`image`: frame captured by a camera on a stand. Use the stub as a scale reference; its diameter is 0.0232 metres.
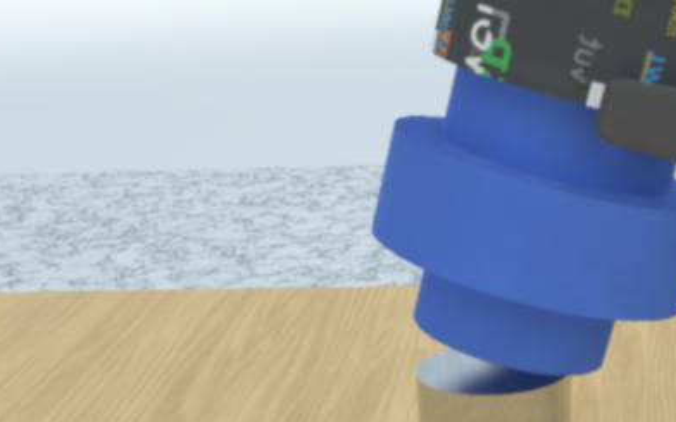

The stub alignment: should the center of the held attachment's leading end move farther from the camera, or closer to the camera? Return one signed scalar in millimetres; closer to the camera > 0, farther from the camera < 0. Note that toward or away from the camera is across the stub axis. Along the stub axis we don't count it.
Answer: 0.5
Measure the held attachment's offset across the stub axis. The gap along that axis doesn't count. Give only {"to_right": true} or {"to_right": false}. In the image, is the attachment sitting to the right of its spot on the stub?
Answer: {"to_right": true}
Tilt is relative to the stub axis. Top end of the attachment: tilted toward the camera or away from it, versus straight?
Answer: Away
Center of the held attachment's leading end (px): [507, 339]
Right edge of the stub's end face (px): [571, 365]
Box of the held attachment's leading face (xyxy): [412, 305, 601, 376]
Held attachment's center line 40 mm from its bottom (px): [581, 63]
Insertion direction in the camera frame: [0.04, 0.90, 0.43]
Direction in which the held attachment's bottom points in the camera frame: [-0.23, 0.89, 0.40]
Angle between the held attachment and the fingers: 90 deg
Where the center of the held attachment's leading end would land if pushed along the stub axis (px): [508, 366]
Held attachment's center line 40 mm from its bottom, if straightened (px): [500, 56]
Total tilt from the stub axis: 16 deg
